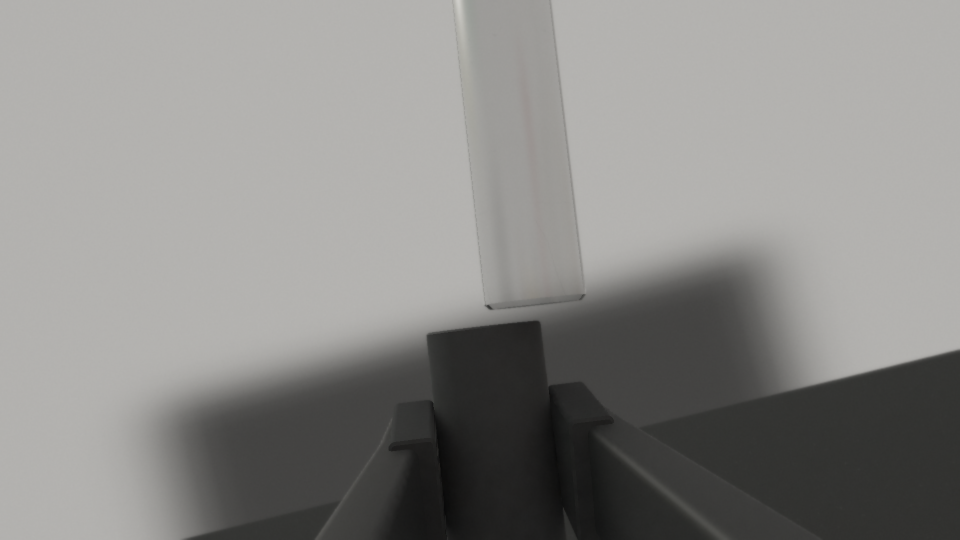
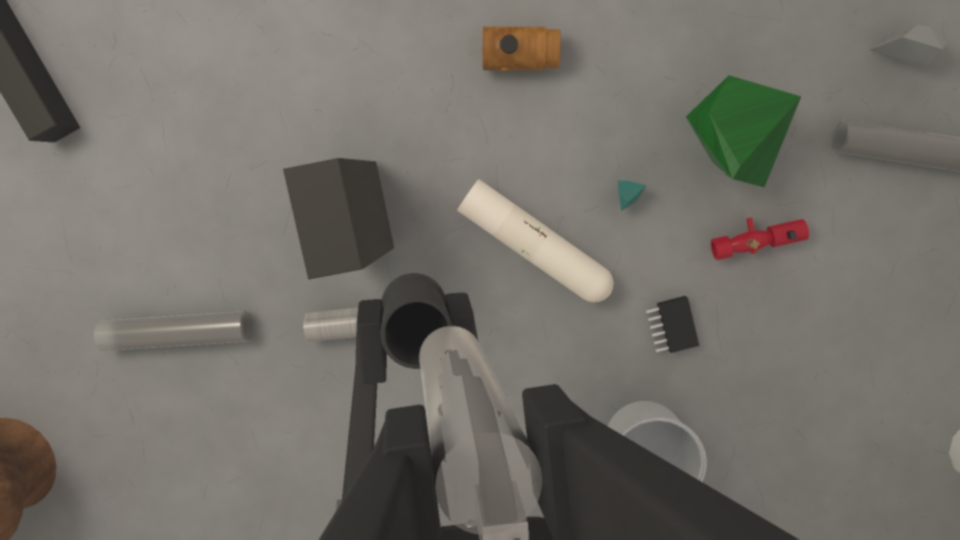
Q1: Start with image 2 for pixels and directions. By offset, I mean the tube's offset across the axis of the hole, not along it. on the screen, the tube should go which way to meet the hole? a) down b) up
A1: b
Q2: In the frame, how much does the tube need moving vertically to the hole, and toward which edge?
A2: 6.7 mm, toward the top edge
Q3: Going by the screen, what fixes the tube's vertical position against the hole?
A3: Bring it higher
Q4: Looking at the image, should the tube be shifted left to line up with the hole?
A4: Yes
